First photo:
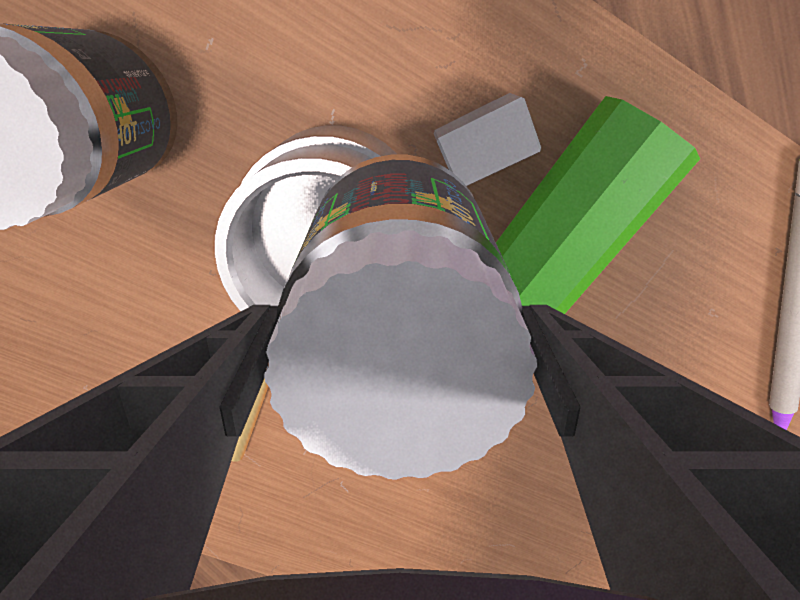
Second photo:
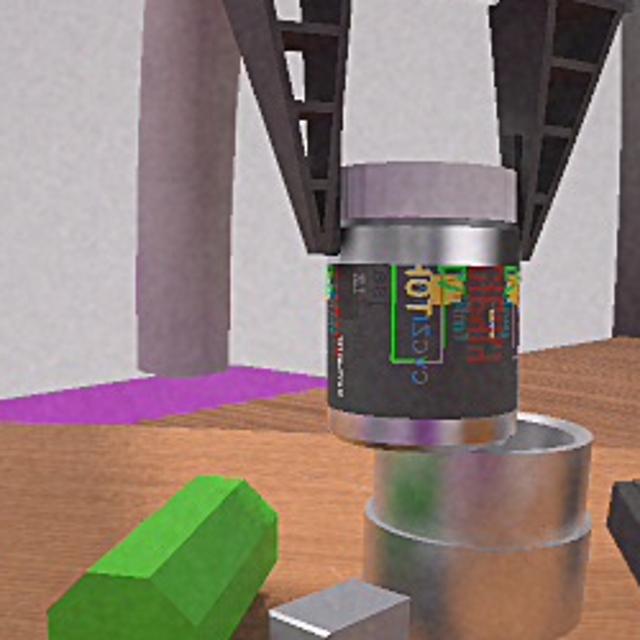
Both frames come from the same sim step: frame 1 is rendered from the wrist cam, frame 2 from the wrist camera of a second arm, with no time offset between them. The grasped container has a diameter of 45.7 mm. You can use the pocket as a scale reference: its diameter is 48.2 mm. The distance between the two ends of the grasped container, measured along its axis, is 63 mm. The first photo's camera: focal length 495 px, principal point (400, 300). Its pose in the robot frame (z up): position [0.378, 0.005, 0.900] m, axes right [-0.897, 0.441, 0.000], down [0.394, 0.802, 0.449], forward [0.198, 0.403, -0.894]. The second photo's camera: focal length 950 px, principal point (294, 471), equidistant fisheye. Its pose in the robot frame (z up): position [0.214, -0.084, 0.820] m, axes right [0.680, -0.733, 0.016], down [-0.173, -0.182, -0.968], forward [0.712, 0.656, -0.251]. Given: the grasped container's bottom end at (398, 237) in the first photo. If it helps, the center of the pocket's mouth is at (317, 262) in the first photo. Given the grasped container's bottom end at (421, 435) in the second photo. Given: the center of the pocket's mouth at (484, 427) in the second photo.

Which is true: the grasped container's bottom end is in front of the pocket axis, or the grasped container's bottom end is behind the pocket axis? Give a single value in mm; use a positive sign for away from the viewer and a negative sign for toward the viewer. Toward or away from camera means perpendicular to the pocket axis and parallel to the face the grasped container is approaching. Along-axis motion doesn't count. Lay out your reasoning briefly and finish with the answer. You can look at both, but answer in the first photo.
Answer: The first photo: leading end at (398, 237), pocket at (317, 262)
The second photo: leading end at (421, 435), pocket at (484, 427)
Let g be the gap along the axis, d the offset away from the first photo's camera, and s the offset to the right in the first photo
s ≈ 20.4 mm
In the first photo it looks -14.3 mm out along the axis: 0.41 g + 0.9 d - 0.16 s = -14.3
In the second photo it looks -2.8 mm out along the axis: 0.98 g + 0.19 d - 0.07 s = -2.8
Solving: g = 1.1 mm, d = -12.8 mm
Answer: -12.8
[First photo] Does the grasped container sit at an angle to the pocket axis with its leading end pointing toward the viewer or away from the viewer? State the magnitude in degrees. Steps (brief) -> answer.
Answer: If it were straight, the grasped container would be seen about 20° from end-on
It's seen about 22° from end-on
Its tail end leans 22 - 20 = 2° away from the viewer, so its leading end points toward the viewer
Answer: toward, 2°
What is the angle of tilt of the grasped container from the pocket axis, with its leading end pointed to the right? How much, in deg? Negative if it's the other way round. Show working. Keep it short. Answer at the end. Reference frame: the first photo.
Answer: Leading end at (398, 237)
50 mm back along its center line: (400, 338)
If it were straight, that would be at (397, 330)
The difference has a component of 4.7 px to the right
At about 5.41 px/mm, that's 4.7 / 5.41 = 0.9 mm
Its tail end leans asin(0.9 / 50) = 1° that way, so its leading end points to the left
Answer: -1
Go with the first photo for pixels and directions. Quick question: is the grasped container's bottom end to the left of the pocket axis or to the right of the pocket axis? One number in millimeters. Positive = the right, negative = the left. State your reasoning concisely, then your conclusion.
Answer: Leading end at (398, 237), pocket at (317, 262)
Gap along the axis ≈ 0.9 mm
Pushed straight in, it lands at (398, 236)
Its miss has a component of 73.8 px to the right
Scale that way ≈ 3.62 px/mm
Offset = 73.8 / 3.62 = 20.4 mm
Answer: +20.4
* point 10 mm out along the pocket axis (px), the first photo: (311, 276)
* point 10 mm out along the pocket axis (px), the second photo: (486, 389)
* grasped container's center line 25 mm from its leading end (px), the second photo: (422, 331)
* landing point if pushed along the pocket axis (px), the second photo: (421, 439)
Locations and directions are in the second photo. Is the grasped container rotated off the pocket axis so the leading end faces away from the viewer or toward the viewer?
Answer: toward
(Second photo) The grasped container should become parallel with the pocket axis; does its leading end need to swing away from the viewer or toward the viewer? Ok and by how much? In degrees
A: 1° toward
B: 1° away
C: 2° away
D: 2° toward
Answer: C
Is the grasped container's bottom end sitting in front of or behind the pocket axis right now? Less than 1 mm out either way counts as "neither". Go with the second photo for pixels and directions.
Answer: in front
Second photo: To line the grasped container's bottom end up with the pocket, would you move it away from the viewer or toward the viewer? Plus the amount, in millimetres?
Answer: away, 18.3 mm
